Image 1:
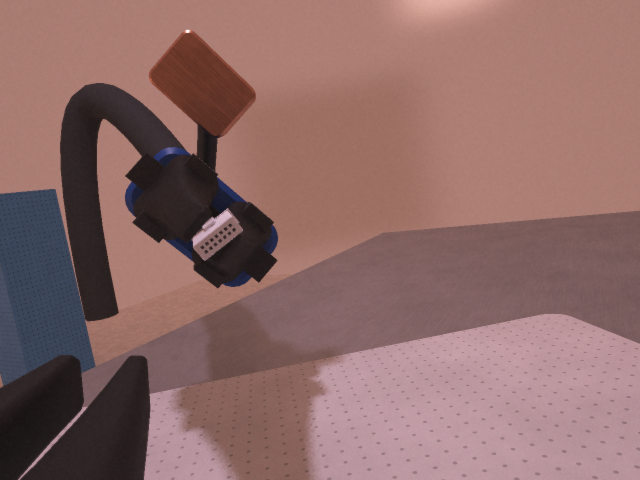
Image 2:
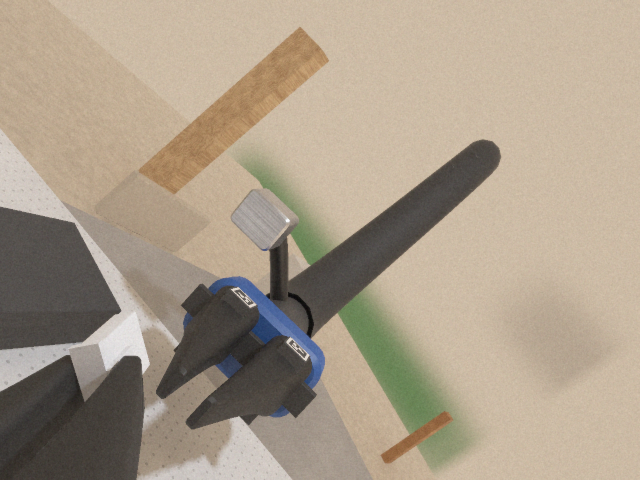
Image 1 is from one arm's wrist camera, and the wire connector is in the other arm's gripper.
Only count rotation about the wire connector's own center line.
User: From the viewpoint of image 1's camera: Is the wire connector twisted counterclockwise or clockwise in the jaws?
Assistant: Clockwise
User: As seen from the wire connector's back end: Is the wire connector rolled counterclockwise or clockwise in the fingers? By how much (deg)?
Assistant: 11° counterclockwise
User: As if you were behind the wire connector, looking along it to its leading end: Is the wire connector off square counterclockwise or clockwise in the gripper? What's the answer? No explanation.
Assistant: Counterclockwise
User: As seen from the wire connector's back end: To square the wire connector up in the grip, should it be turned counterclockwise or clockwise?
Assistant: Clockwise
